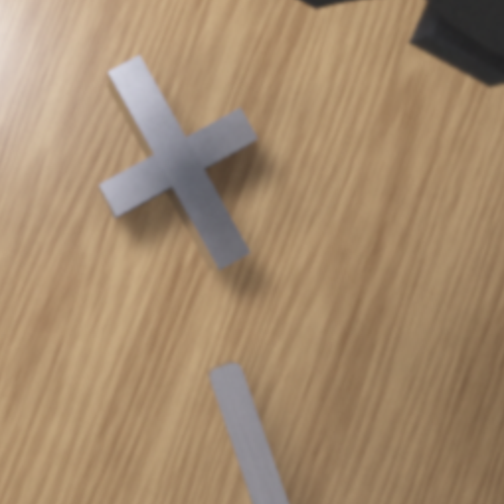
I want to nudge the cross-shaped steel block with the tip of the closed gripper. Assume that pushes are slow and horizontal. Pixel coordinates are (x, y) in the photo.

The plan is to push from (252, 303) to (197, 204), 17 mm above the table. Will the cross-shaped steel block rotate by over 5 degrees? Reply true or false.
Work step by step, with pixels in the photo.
In the photo, it goes mostly up.
The center of mass is at (175, 165).
The push's line passes through the center of mass.
Pushing up, through the center of mass, slides it with almost no turn.
Answer: false
